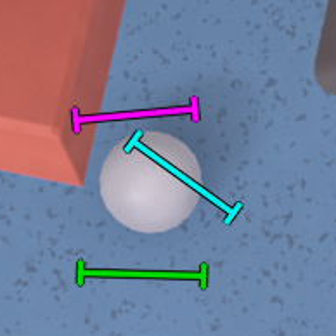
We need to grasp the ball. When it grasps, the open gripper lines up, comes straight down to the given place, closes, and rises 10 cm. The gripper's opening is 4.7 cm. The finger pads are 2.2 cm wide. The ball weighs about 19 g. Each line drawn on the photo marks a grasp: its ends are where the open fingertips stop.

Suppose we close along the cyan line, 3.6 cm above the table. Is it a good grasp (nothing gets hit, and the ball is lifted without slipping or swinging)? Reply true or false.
false
